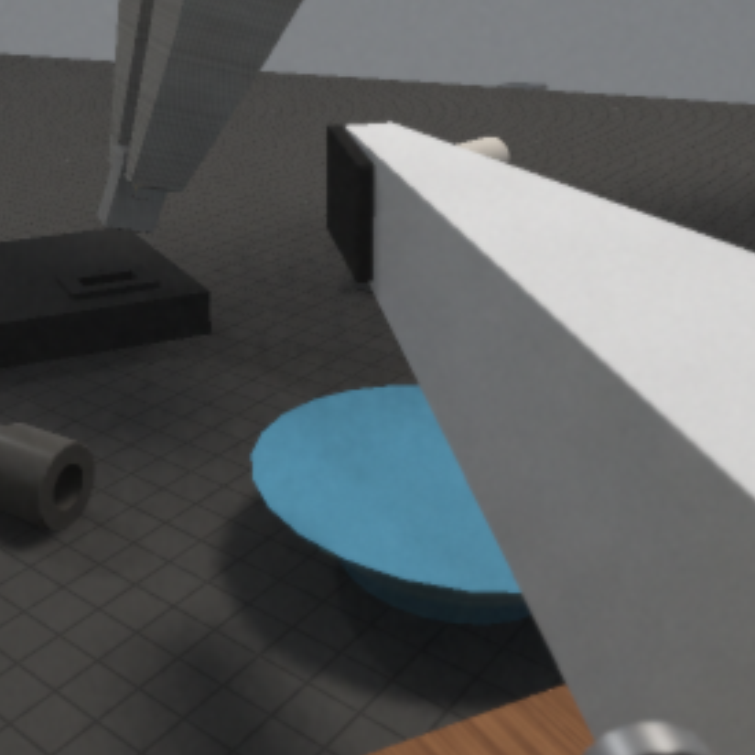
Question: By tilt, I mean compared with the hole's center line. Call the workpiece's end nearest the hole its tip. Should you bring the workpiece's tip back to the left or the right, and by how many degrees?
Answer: The right, 18.4°
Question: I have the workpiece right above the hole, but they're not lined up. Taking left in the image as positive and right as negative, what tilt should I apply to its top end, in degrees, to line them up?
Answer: 18.4°
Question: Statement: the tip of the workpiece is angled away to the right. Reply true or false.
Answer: false
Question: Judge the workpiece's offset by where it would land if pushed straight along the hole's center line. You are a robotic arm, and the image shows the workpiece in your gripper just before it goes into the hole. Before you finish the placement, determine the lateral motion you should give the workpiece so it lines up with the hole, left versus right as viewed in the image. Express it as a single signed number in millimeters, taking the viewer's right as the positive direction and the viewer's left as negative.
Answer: -5.5 mm
